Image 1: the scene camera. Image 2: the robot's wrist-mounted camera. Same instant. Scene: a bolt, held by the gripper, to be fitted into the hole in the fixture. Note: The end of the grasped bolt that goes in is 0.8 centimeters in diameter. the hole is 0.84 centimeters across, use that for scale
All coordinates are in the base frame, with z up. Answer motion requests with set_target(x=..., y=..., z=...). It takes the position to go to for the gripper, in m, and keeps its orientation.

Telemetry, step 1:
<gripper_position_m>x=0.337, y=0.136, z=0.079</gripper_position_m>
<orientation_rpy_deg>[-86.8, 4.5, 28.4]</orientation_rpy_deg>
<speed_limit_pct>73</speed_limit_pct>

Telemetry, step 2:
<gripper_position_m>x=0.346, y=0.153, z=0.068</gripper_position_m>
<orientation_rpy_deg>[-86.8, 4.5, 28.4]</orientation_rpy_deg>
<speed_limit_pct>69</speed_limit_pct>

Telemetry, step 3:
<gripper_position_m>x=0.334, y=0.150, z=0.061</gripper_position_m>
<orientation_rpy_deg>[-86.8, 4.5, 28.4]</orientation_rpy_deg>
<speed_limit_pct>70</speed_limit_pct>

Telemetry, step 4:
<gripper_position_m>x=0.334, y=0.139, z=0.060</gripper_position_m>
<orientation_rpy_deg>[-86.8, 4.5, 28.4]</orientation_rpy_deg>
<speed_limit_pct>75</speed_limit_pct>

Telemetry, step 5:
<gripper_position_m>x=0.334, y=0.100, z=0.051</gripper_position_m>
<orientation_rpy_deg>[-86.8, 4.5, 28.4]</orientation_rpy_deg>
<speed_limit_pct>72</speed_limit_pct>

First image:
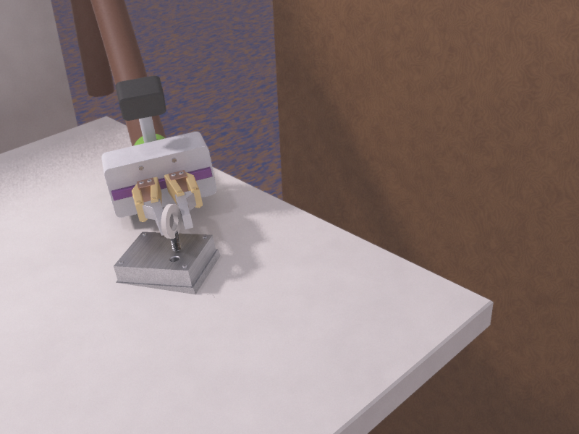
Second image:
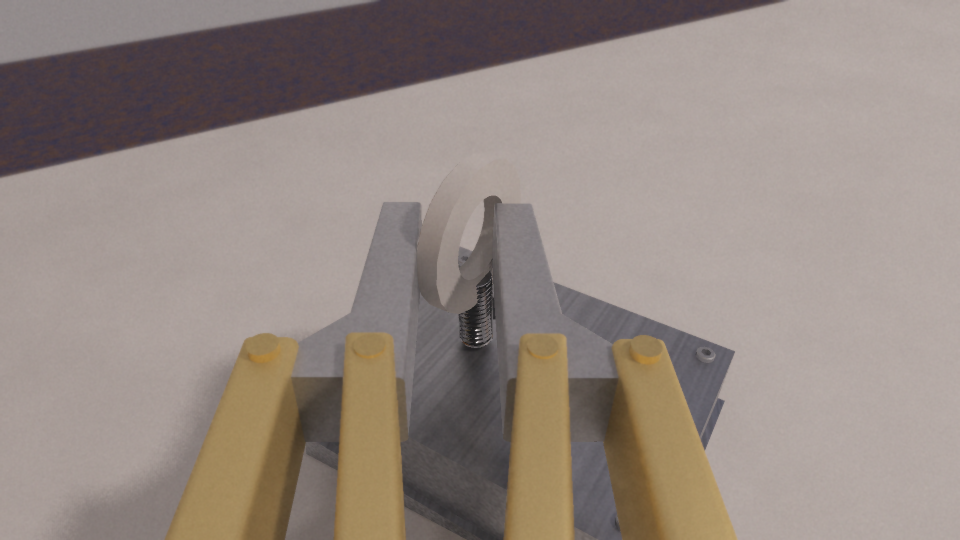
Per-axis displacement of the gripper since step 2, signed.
x=-0.012, y=-0.053, z=-0.017

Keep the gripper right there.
set_target(x=0.334, y=0.100, z=0.051)
